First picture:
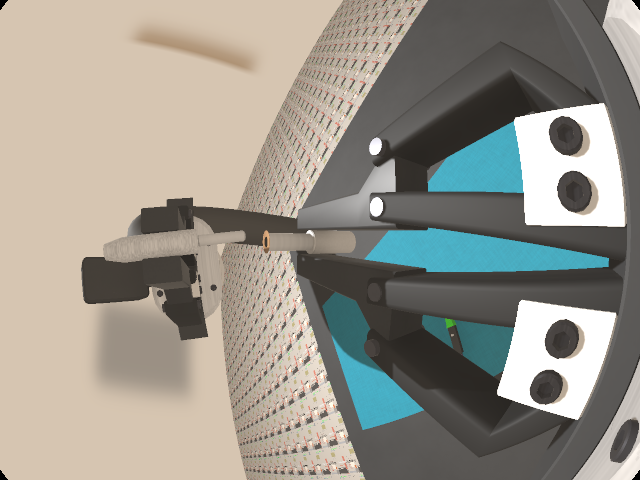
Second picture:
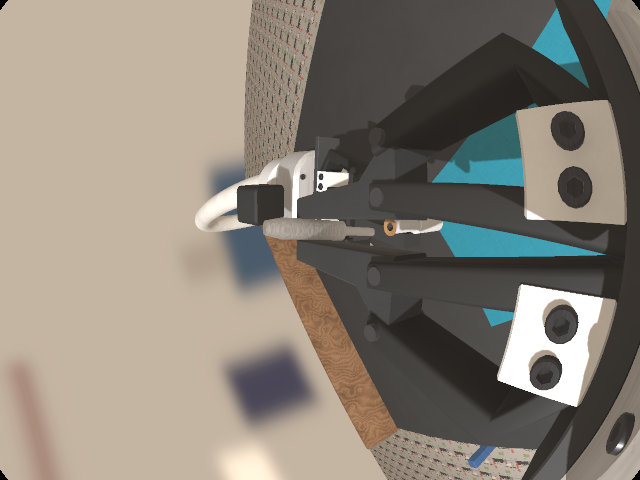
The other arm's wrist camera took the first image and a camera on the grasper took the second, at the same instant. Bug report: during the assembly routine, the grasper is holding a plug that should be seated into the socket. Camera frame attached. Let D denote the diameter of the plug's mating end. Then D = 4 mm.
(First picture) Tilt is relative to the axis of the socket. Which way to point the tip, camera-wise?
Toward the camera.
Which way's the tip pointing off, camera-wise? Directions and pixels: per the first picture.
Away from the camera.
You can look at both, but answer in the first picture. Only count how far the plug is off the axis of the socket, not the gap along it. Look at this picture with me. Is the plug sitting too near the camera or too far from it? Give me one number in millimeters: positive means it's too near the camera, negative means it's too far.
+2 mm
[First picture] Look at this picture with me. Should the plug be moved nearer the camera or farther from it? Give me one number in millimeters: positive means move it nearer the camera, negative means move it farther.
-2 mm
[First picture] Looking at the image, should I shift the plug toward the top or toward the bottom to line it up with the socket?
Shift it toward the bottom of the image.
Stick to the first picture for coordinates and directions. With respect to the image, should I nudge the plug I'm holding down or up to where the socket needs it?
down
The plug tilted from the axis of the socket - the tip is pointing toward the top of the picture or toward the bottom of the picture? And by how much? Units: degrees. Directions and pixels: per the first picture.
up, 6°
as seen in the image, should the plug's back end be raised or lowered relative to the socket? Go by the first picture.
it should be raised.
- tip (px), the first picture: (244, 235)
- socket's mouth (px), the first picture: (266, 242)
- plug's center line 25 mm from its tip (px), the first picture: (178, 243)
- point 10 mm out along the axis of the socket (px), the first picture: (241, 242)
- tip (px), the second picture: (373, 232)
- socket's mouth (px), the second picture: (390, 226)
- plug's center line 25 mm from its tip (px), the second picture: (327, 230)
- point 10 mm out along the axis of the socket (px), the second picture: (374, 228)
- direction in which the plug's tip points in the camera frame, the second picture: [0.89, 0.02, 0.45]
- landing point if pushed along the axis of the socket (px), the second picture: (386, 230)
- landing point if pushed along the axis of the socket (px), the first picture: (267, 235)
